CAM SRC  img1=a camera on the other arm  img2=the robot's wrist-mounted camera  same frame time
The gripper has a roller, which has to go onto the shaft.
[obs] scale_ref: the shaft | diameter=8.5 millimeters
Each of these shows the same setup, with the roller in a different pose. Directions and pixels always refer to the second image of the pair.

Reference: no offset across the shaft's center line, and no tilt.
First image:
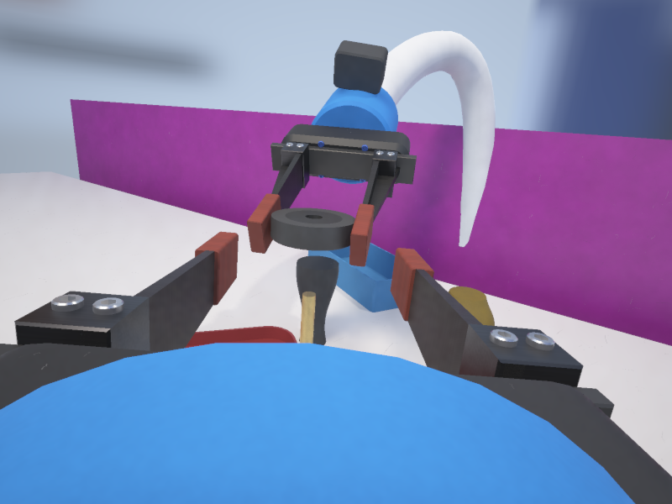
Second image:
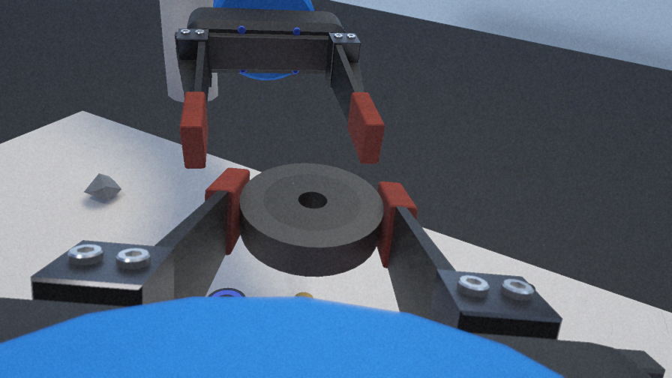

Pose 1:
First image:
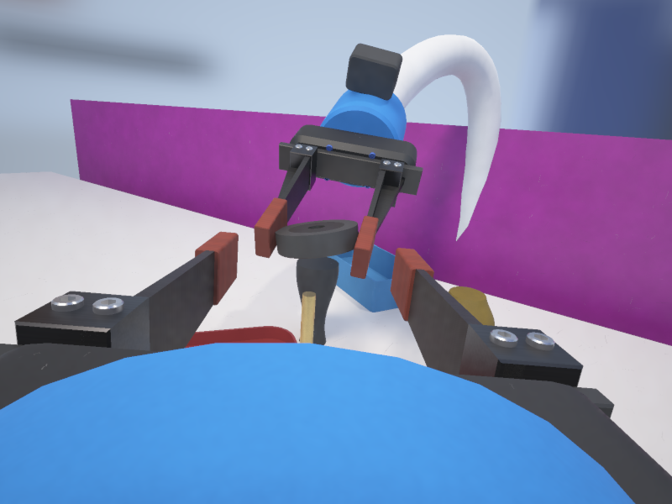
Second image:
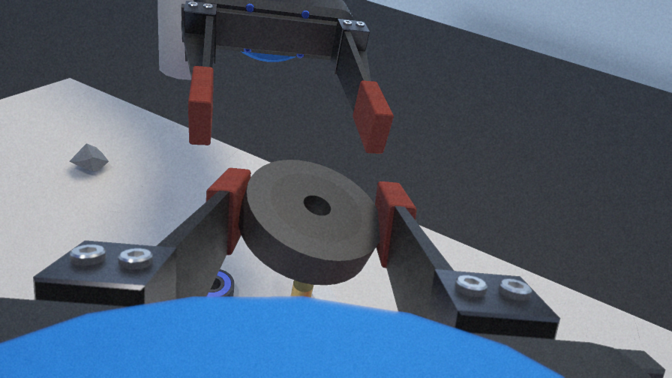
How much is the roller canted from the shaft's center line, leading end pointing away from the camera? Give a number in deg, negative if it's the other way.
2
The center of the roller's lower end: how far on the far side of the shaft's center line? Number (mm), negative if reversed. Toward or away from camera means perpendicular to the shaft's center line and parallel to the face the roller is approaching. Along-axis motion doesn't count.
-2.9
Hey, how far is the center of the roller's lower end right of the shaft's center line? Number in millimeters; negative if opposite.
-3.4
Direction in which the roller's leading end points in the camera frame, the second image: [-0.36, 0.74, 0.57]

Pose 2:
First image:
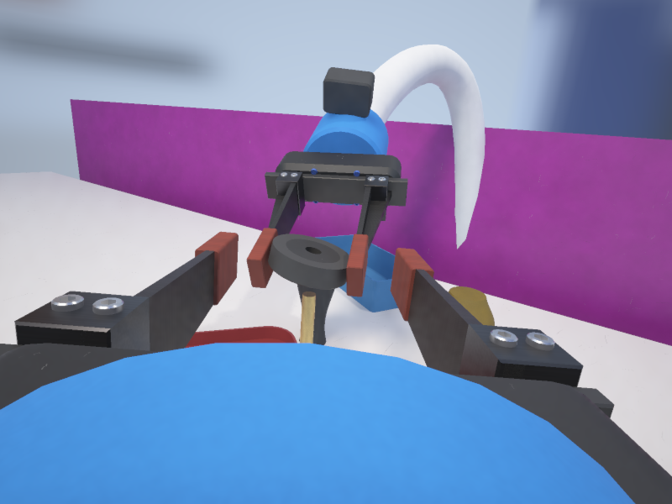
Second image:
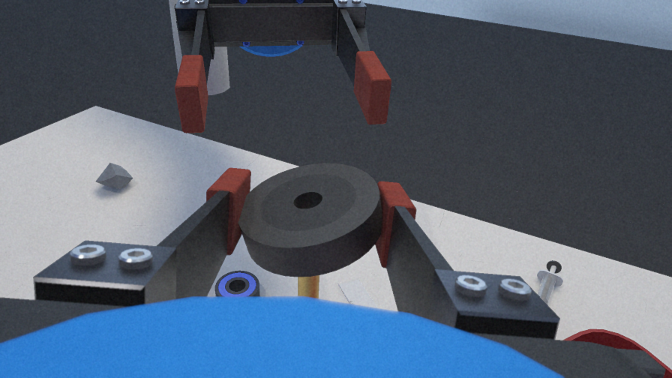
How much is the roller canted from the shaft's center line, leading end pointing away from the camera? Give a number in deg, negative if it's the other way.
-1
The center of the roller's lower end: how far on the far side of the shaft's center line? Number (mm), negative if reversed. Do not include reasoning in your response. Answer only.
0.2
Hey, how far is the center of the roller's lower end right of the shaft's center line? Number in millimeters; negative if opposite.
1.8
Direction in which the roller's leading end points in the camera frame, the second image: [0.16, 0.83, 0.54]

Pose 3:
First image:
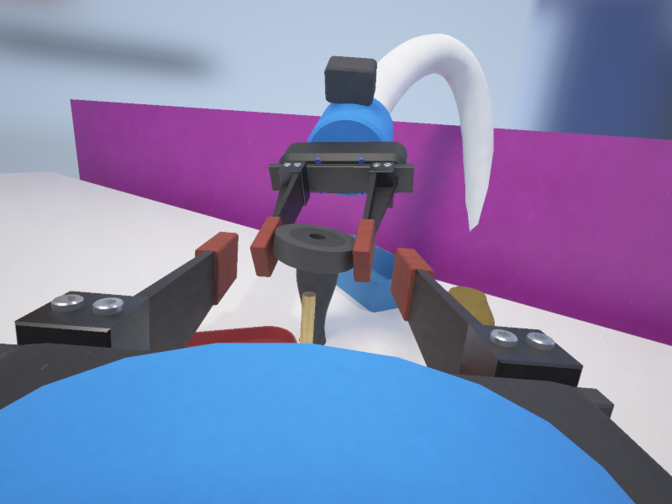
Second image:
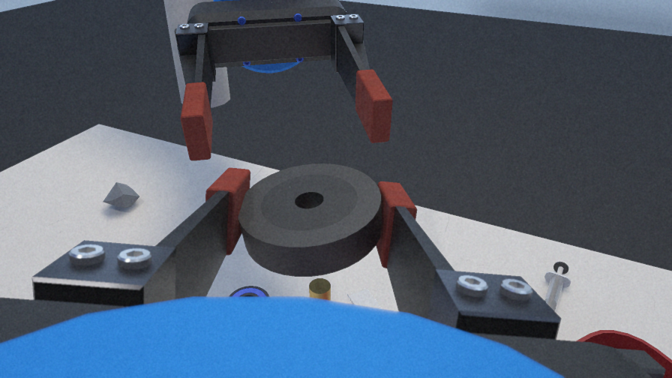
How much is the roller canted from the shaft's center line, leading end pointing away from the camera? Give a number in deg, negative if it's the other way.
0
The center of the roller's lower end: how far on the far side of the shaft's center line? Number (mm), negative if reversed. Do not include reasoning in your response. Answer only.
2.7
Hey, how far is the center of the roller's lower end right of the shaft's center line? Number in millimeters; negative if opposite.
-2.0
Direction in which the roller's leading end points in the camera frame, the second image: [0.09, 0.83, 0.55]
